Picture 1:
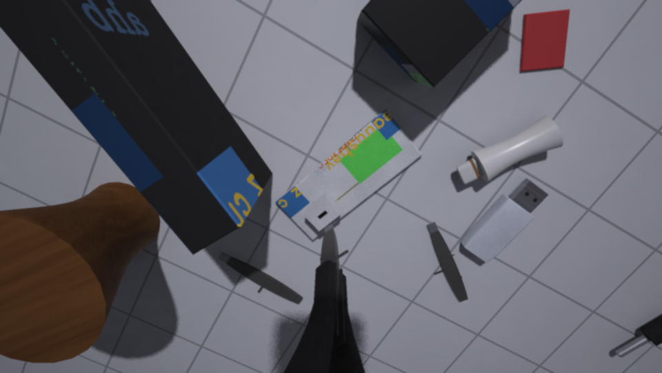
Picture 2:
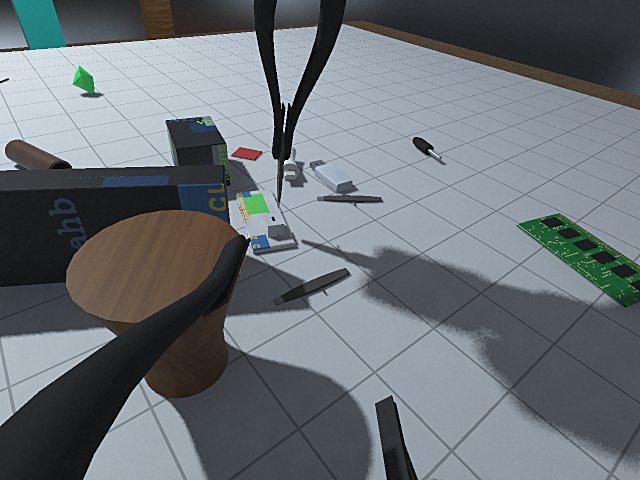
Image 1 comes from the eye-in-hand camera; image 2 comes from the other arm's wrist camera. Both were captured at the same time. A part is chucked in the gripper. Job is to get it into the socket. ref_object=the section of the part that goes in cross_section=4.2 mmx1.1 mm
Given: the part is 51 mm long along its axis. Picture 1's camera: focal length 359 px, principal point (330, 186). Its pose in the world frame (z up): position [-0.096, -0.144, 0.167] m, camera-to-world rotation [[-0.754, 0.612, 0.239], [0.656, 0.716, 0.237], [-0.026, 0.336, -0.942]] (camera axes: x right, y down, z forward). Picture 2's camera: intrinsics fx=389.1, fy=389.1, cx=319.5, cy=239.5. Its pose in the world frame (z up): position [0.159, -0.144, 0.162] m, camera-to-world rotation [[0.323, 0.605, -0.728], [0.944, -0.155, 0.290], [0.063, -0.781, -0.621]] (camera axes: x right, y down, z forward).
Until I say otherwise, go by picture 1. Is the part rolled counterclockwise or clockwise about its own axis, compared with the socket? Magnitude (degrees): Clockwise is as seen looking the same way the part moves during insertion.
Can't tell exactly from this view: probably between 15° clockwise and 13° counterclockwise. I'd look again from closer, or from another side.
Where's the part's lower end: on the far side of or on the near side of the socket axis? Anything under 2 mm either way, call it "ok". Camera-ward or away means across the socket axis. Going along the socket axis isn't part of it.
ok
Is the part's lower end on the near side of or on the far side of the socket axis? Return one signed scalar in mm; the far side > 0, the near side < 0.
2
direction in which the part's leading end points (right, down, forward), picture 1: [-0.01, -0.38, 0.93]
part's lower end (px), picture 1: (329, 226)
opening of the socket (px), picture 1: (322, 214)
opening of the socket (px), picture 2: (273, 218)
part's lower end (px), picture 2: (278, 206)
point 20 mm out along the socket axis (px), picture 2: (272, 192)
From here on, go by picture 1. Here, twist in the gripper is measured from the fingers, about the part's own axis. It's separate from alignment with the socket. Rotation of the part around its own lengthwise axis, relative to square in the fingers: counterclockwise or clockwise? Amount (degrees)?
Can't tell exactly from this view: somewhere between 16° clockwise and 13° counterclockwise. A closer look or another angle would help.
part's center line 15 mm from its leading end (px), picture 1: (329, 243)
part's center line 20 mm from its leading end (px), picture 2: (279, 179)
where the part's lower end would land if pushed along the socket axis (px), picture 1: (329, 218)
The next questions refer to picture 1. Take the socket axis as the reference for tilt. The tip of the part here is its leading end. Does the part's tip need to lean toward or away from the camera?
It needs to lean away from the camera.
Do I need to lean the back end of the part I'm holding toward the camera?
Yes.
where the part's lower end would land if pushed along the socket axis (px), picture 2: (278, 217)
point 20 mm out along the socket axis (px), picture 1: (320, 234)
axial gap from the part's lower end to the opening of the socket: 8 mm
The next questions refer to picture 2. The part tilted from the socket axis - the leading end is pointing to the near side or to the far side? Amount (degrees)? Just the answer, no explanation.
1° to the near side
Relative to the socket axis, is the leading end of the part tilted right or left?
left
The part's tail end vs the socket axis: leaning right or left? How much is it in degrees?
3° right
